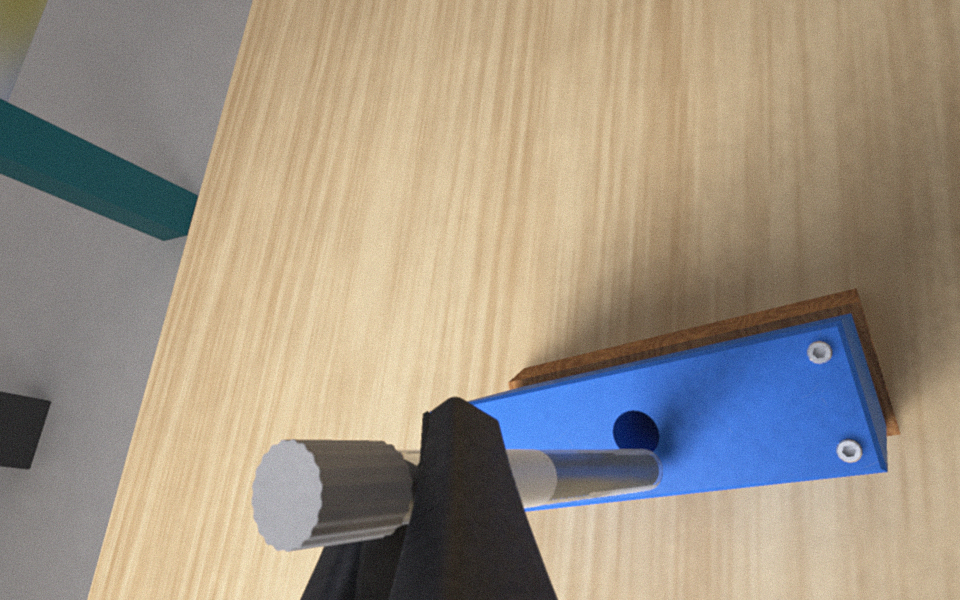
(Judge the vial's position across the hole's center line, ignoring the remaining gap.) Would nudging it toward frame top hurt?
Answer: No
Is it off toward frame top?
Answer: No
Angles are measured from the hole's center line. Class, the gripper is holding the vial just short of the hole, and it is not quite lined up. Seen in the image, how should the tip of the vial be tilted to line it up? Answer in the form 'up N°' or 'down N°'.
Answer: up 11°
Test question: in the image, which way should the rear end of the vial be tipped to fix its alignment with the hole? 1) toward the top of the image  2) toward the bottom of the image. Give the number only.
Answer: 2
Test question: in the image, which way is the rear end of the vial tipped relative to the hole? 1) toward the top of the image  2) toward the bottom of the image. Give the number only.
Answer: 1
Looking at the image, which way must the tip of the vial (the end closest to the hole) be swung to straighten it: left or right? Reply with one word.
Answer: left
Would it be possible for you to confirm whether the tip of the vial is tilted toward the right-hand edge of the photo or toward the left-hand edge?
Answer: It is tilted toward the right-hand edge.
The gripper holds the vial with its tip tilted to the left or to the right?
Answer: The tip is tilted to the right.
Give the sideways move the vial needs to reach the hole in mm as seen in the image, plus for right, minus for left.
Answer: -4.1 mm
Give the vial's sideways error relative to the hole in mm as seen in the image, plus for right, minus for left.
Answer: +4.1 mm
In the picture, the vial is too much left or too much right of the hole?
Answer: Too much right
